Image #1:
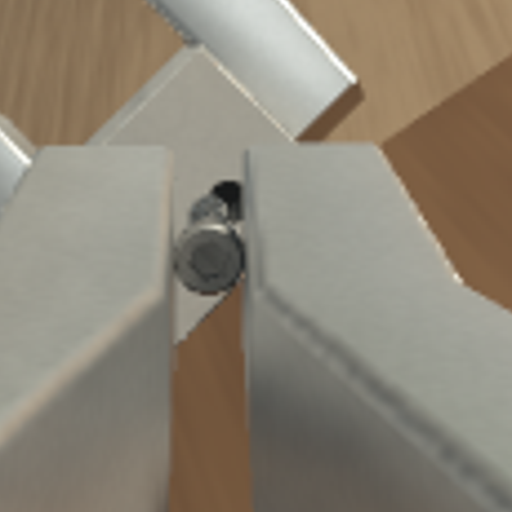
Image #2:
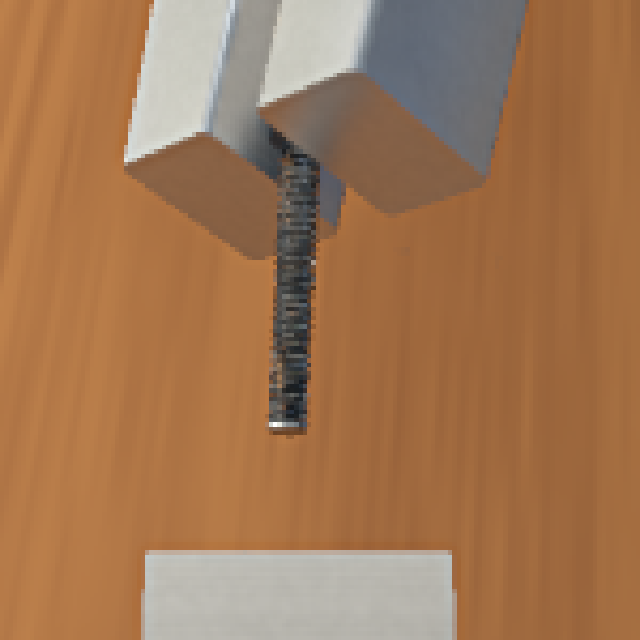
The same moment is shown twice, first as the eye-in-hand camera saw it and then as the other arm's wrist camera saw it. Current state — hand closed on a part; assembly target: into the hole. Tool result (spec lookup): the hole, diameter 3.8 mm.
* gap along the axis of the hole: 11 mm
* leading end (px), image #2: [287, 431]
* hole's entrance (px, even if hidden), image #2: [267, 586]
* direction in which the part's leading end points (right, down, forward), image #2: [-0.05, 0.99, -0.11]
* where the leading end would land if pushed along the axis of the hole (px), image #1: [204, 201]
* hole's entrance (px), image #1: [229, 202]
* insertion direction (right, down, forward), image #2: [0.00, 0.99, -0.11]
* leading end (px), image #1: [208, 213]
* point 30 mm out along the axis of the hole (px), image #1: [250, 242]
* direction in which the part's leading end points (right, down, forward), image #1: [-0.02, 0.05, 1.00]
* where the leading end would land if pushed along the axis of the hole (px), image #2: [287, 582]
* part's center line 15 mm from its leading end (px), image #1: [208, 240]
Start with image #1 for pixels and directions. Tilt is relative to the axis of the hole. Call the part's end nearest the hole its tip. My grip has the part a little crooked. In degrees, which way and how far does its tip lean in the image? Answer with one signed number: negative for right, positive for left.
-2°
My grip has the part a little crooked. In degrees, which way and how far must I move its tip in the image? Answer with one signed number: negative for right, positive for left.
2°
